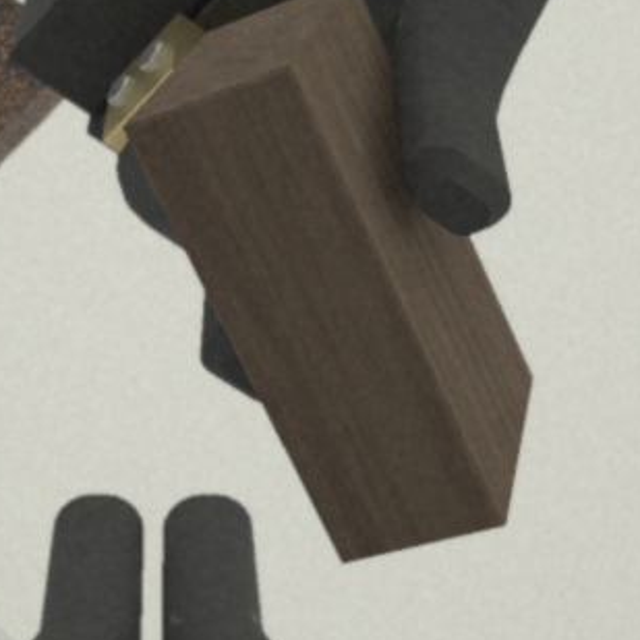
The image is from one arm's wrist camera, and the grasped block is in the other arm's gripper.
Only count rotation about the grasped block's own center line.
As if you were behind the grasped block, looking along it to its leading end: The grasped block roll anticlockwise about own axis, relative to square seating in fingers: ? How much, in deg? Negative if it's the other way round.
23

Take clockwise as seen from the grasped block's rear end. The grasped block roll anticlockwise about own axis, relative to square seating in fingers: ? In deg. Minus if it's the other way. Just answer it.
23
